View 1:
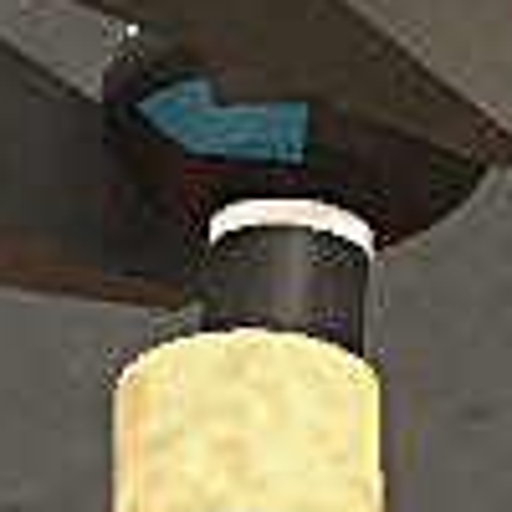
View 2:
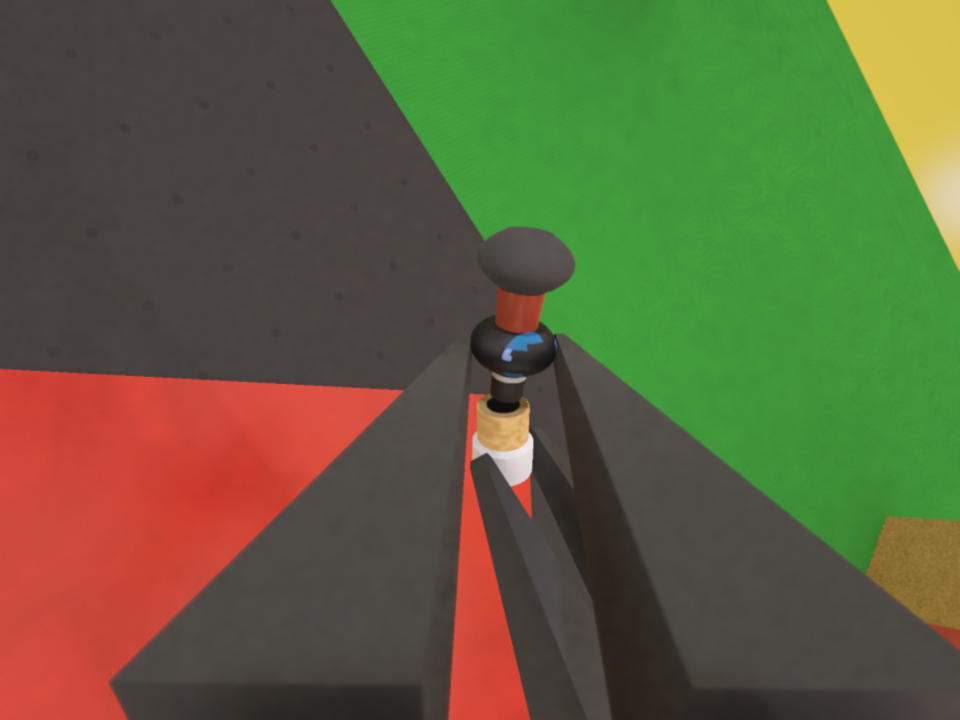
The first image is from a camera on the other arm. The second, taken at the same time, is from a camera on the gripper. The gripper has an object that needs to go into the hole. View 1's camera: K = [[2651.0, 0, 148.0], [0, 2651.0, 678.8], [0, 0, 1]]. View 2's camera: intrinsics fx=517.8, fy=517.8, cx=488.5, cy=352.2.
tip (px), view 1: [279, 361]
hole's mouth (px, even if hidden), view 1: [246, 385]
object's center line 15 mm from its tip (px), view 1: [300, 127]
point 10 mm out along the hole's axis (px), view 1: [244, 230]
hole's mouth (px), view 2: [503, 404]
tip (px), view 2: [505, 394]
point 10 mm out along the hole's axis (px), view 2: [503, 373]
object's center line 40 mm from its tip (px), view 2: [526, 260]
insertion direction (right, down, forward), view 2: [0.00, 0.90, 0.44]
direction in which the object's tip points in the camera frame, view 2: [-0.12, 0.90, 0.42]
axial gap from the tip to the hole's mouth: 0.19 cm
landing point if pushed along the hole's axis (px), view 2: [505, 400]
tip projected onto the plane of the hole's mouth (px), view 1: [280, 391]
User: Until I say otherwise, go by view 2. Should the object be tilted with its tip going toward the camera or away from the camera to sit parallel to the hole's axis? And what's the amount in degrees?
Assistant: away, 1 deg
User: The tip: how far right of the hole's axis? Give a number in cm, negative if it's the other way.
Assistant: 0.07
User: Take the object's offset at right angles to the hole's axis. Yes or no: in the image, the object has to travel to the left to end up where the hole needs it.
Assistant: Yes
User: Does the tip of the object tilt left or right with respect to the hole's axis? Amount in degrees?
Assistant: left, 7 deg
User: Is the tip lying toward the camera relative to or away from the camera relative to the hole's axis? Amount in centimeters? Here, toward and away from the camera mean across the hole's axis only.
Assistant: away, 0.21 cm
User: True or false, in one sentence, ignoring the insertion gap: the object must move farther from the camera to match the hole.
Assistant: False, it must not move farther from the camera.
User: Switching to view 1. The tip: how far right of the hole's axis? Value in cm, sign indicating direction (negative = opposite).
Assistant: 0.20
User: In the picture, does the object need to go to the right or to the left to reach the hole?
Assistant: It needs to go to the left.
